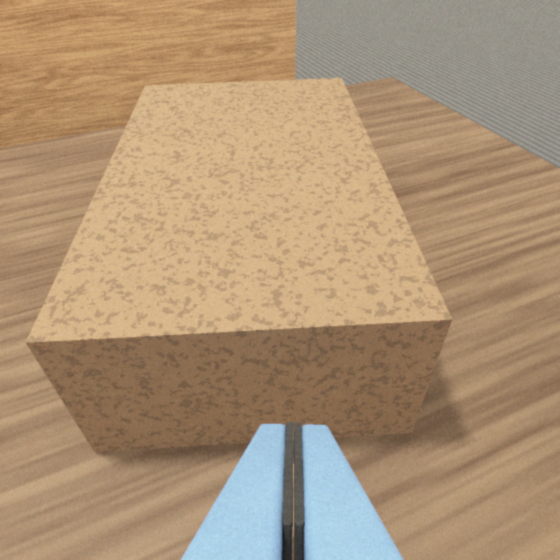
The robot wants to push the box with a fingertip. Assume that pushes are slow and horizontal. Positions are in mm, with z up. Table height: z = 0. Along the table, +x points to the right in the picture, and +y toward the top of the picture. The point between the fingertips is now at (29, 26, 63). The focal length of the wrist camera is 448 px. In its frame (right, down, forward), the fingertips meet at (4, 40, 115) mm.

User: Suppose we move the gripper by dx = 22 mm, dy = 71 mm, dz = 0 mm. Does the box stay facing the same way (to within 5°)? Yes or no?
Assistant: No

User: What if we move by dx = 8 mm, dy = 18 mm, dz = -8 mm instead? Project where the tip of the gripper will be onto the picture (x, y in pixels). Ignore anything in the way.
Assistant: (320, 394)

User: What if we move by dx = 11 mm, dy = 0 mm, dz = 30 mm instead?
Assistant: (348, 365)

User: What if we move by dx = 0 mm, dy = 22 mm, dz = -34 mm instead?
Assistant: (292, 426)
